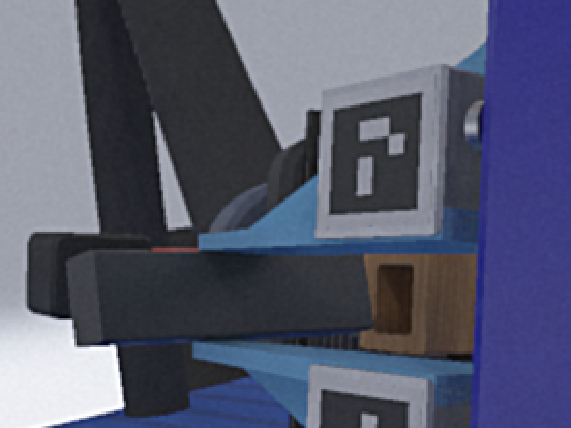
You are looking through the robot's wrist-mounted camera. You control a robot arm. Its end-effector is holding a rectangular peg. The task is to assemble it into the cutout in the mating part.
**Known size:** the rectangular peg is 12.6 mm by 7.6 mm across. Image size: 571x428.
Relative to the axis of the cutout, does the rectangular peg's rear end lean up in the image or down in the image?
down

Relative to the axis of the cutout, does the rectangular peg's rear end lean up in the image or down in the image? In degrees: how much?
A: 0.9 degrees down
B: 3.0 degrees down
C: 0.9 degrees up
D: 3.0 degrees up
B

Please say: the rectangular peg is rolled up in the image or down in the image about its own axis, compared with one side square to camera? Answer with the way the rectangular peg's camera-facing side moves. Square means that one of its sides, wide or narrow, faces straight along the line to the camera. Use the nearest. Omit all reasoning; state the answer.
up

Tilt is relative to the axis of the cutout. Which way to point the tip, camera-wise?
Away from the camera.

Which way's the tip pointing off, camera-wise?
Toward the camera.

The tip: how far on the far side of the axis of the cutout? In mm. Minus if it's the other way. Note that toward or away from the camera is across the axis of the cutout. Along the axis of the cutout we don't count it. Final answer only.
-4.0

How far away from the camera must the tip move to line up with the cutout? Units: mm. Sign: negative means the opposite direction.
4.0

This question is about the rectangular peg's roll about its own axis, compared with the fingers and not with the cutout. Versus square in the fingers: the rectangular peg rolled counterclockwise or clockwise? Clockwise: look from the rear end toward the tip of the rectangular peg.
counterclockwise

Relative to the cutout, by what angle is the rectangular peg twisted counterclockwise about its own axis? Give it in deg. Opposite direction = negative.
11.8

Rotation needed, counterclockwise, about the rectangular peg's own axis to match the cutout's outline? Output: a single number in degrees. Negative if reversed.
-11.8

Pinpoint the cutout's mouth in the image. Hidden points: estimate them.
(393, 299)

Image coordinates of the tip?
(351, 294)

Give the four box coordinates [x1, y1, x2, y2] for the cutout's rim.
[374, 263, 414, 336]

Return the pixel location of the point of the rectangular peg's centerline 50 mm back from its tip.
(93, 299)

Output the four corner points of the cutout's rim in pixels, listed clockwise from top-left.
(377, 263), (414, 263), (411, 336), (374, 333)

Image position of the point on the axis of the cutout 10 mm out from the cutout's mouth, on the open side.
(357, 297)

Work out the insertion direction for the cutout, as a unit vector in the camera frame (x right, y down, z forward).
[0.82, 0.04, 0.57]

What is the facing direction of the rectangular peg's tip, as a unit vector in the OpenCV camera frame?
[0.86, -0.01, 0.51]

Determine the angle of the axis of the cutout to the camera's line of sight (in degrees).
36.4 degrees

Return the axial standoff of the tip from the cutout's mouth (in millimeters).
16.6 mm

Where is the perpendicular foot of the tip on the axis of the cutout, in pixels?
(332, 296)

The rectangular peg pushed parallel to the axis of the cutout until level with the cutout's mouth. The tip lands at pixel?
(413, 298)

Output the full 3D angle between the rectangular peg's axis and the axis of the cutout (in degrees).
5.0 degrees
